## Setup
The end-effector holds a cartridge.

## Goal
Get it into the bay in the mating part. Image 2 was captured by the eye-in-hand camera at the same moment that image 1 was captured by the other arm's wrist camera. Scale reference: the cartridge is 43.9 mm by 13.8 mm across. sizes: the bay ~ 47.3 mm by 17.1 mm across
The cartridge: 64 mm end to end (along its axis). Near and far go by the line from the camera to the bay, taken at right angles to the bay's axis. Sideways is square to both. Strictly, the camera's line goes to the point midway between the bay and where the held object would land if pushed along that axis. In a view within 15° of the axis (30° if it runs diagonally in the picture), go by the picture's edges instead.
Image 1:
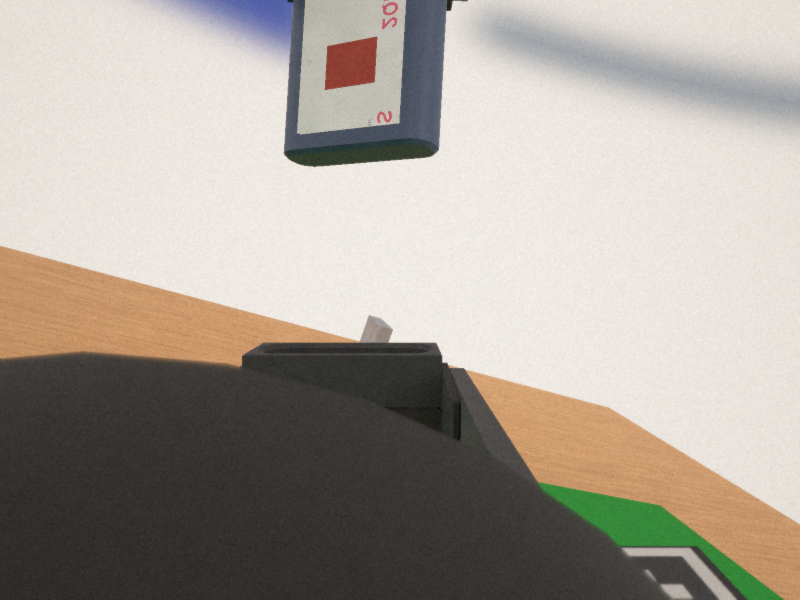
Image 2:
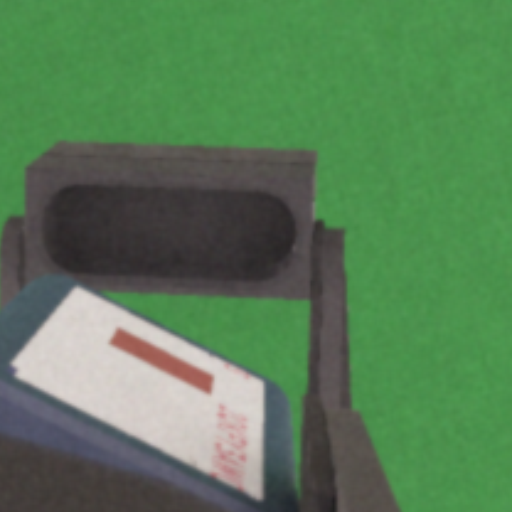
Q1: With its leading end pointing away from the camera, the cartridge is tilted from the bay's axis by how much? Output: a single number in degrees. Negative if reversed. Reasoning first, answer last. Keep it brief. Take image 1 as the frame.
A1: If it were straight, the cartridge would be seen about 100° from end-on
It's seen about 106° from end-on
Its back end leans 106 - 100 = 6° further from the camera, so its leading end points nearer to the camera
Final answer: -6
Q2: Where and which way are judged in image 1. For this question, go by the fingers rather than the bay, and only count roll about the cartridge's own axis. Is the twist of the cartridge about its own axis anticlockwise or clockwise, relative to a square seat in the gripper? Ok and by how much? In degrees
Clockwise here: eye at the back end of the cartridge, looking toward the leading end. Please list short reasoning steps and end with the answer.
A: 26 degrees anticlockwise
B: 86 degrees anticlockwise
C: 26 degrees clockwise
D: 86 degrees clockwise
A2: Across its leading end, its midline runs from (293, 162) to (431, 150)
Square in the fingers, that would run from (279, 152) to (436, 160)
So it's rolled about 26° clockwise
Final answer: C
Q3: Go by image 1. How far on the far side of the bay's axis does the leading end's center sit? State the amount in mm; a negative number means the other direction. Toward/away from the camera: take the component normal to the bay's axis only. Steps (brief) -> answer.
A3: Image 1: leading end at (358, 156), bay at (346, 347)
Image 2: leading end at (151, 368), bay at (167, 234)
Let g be the gap along the axis, d the offset away from image 1's camera, and s the offset to the right in image 1
s ≈ 3.6 mm
In image 1 it looks 50.4 mm out along the axis: 0.99 g + 0.15 d = 50.4
In image 2 it looks 18.4 mm out along the axis: 0.26 g - 0.81 d - 0.52 s = 18.4
Solving: g = 52.2 mm, d = -8.3 mm
Final answer: -8.3
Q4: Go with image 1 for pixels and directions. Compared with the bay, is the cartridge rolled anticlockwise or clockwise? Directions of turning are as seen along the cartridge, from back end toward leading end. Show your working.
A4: Across its leading end, its midline runs from (293, 162) to (431, 150)
Matched to the bay, that would run from (279, 152) to (436, 160)
So it's rolled about 26° clockwise
Final answer: Clockwise
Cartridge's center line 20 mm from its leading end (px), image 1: (362, 82)
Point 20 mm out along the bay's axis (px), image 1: (345, 277)
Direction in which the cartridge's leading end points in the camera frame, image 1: [-0.05, 1.00, -0.03]
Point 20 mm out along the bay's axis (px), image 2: (152, 261)
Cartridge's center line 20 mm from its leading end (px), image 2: (138, 401)
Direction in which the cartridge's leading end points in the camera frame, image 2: [0.01, -0.12, 0.99]
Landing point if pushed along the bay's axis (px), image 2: (189, 278)
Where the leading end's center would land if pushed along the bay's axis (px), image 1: (359, 352)
